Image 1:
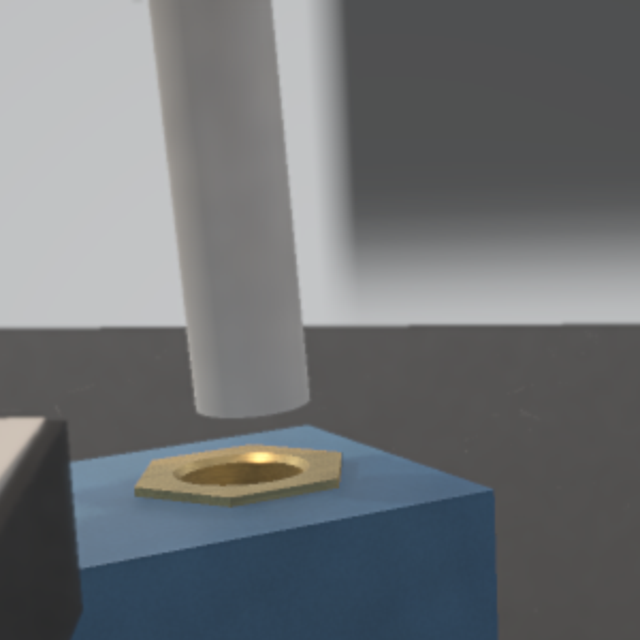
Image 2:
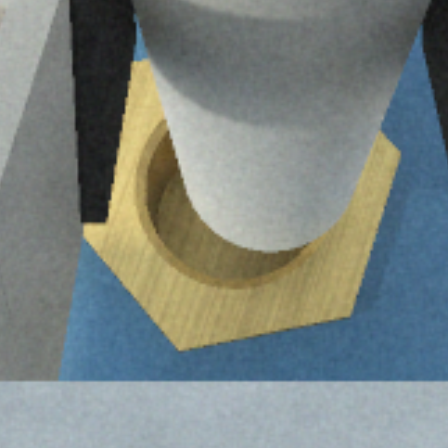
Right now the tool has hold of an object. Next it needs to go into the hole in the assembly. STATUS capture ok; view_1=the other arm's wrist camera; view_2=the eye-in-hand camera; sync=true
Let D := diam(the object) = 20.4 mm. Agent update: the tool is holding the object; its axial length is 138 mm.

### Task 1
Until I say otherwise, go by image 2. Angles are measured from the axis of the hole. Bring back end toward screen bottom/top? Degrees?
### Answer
Toward screen top, 3°
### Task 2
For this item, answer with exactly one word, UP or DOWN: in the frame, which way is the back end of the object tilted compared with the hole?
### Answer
DOWN
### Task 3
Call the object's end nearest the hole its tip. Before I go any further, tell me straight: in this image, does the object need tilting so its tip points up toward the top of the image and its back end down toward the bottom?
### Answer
No
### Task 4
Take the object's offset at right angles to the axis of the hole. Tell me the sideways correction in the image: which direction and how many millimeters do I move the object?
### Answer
Left, 4.1 mm
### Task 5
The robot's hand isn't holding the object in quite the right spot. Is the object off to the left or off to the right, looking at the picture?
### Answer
It's off to the right.
